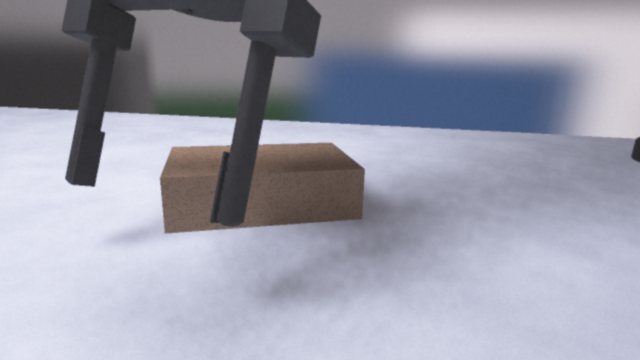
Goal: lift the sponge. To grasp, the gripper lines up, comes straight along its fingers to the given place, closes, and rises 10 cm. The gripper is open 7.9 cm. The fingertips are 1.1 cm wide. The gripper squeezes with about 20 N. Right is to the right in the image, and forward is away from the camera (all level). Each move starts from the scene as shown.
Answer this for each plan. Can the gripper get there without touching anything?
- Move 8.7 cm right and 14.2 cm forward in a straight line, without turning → No.
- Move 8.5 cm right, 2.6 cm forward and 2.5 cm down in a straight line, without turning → No.
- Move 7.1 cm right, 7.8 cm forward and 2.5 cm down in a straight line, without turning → No.
